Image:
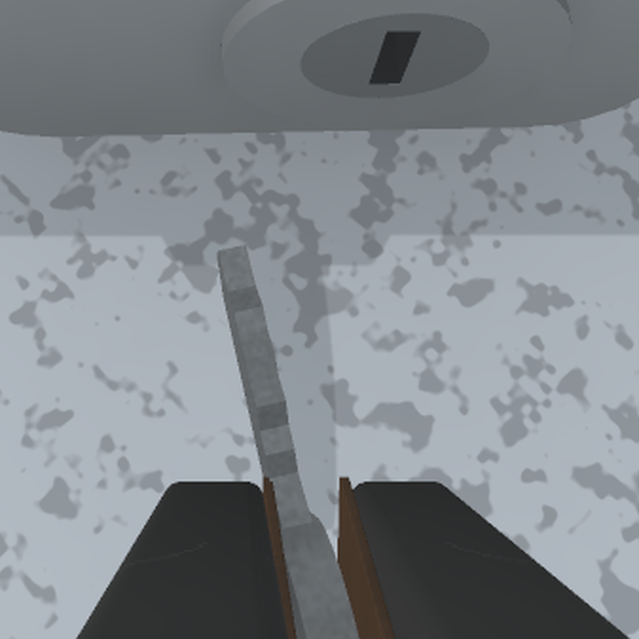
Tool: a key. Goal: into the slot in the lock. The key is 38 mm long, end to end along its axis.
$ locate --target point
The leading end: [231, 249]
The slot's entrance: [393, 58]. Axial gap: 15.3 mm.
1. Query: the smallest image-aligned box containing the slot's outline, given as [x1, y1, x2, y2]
[368, 30, 421, 84]
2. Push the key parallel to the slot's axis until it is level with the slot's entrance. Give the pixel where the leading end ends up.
[223, 62]
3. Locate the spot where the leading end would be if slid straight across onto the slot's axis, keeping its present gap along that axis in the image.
[415, 245]
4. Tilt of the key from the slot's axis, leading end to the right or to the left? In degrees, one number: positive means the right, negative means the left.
-10
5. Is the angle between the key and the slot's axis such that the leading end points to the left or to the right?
Left
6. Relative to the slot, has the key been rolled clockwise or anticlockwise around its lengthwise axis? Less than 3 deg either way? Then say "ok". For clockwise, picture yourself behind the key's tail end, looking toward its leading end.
ok
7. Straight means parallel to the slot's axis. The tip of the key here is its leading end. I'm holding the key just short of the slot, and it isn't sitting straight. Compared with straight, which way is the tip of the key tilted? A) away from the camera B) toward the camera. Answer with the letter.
B
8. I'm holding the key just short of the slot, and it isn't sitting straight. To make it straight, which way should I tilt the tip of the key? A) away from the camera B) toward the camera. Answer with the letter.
A
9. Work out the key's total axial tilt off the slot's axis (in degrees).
15
